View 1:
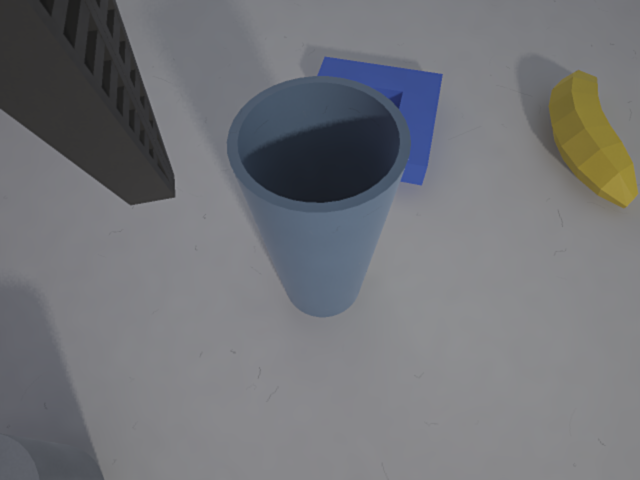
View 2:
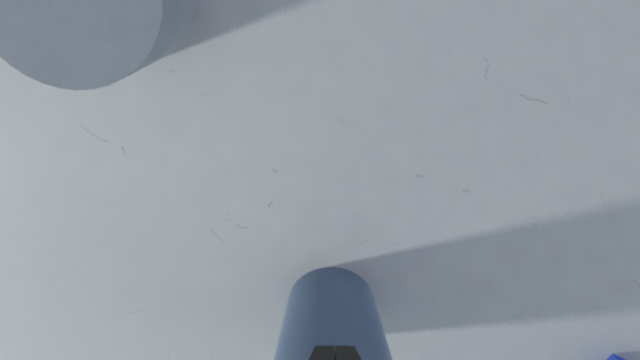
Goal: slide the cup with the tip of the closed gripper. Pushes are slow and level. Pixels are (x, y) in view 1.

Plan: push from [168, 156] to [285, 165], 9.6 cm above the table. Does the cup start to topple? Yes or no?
Yes
